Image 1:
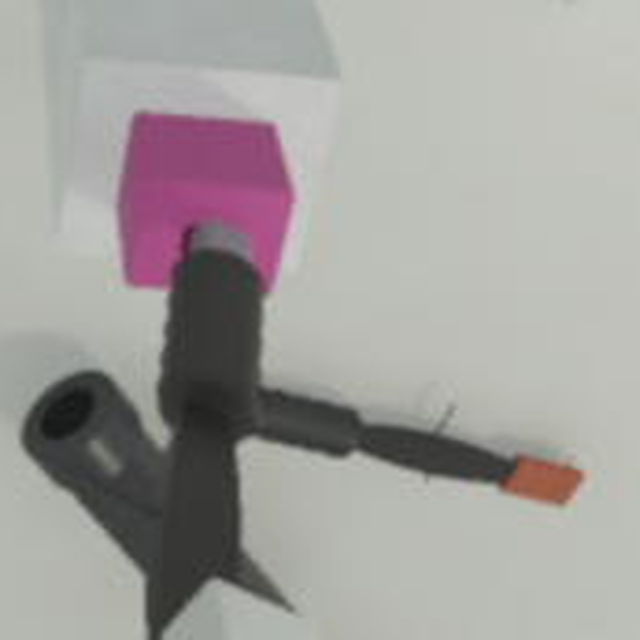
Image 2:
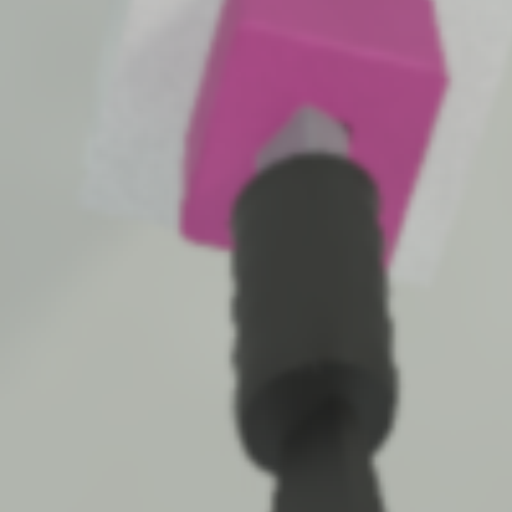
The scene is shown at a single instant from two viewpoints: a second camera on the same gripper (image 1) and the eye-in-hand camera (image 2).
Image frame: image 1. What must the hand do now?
Tilt the held piece's rear end 10° right, pivoting on its tip. Roll it 23° counterclockwise, as seen from its rear end. Move the held piece 0.002 m left and 0.001 m to the far side. Then slide it straight in.
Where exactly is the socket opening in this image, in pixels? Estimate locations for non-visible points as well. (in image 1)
(209, 242)
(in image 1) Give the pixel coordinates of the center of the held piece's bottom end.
(222, 238)
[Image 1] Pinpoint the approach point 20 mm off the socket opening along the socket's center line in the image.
(231, 358)
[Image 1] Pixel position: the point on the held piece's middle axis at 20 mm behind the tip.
(211, 359)
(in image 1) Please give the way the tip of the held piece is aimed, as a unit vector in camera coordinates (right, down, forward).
[0.17, -0.56, 0.81]
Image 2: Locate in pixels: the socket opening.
(312, 158)
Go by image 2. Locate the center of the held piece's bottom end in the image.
(300, 143)
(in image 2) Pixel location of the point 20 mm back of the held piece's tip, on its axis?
(312, 334)
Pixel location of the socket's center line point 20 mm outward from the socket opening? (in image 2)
(321, 301)
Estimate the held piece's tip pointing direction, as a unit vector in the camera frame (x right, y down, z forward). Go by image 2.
[-0.06, -0.55, 0.83]
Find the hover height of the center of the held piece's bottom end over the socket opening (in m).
0.001
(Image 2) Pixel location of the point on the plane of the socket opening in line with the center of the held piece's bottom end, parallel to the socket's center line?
(300, 139)
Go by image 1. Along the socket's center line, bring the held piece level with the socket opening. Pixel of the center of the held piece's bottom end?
(221, 234)
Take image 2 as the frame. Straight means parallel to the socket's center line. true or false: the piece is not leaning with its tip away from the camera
true
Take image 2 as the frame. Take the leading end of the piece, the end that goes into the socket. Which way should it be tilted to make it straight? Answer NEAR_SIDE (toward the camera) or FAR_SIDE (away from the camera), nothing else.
FAR_SIDE
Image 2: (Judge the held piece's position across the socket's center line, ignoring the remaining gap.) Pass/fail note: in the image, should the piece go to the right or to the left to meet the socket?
To the right
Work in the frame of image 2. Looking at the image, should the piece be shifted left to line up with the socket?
No
